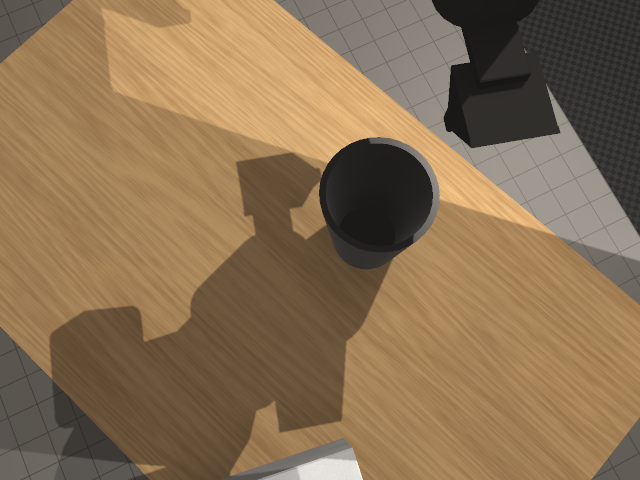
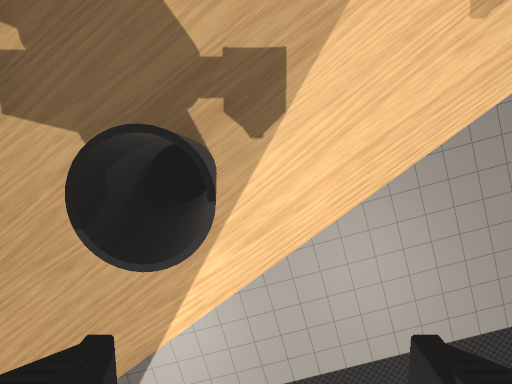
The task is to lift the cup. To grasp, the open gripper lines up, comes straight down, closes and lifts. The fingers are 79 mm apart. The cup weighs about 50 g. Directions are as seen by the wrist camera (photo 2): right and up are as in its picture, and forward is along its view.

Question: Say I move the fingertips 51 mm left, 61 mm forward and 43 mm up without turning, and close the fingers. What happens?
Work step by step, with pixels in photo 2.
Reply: Open fingertips: (45, 201) and (232, 201)
Their height above the table: 88 mm
Way in: clear.
The fingers overlap it by 3 mm from their tips.
Width at the pads: 61 mm
Once gripped, the pads press on it head-on.
Weight: about 50 g
Center of mass: (166, 183), 2 mm horizontally from the middle of where it's gripped
The pads can hold that.
Answer: It's held firmly, and lifts cleanly.
